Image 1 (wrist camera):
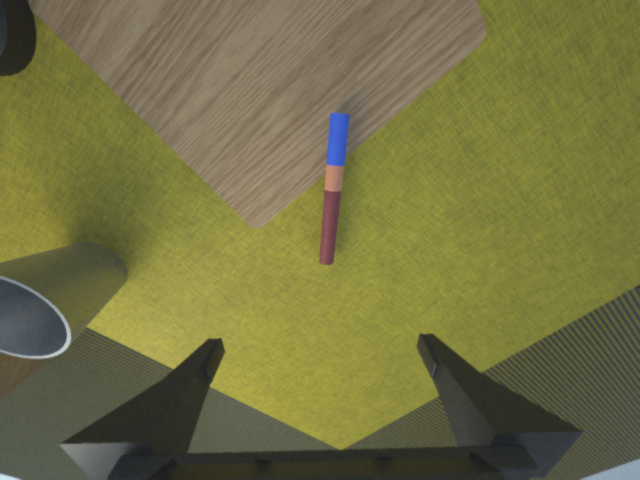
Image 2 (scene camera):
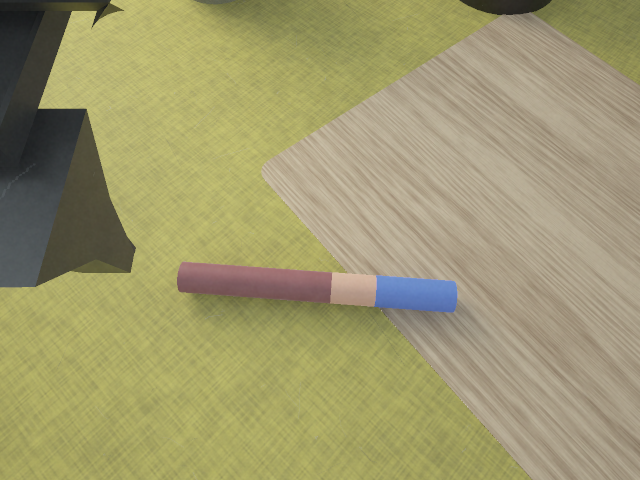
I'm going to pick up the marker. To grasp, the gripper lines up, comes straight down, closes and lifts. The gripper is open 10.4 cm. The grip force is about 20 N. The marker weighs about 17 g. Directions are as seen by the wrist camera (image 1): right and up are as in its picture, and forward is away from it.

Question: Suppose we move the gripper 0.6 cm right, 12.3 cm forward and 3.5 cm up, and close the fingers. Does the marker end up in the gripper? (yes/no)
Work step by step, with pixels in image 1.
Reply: Open fingertips: [278, 259] and [374, 257]
Their height above the table: 0.7 cm
Way in: clear.
The fingers overlap it by 0.9 cm from their tips.
Width at the pads: 1.6 cm
Once gripped, the pads press on it head-on.
Weight: about 17 g
Center of mass: [332, 197], 6.8 cm horizontally from the middle of where it's gripped
The pads can hold that.
Answer: yes

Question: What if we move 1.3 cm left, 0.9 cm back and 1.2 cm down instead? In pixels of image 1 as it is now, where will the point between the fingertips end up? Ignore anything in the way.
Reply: [294, 374]

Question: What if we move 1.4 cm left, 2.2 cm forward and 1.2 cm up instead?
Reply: [298, 307]
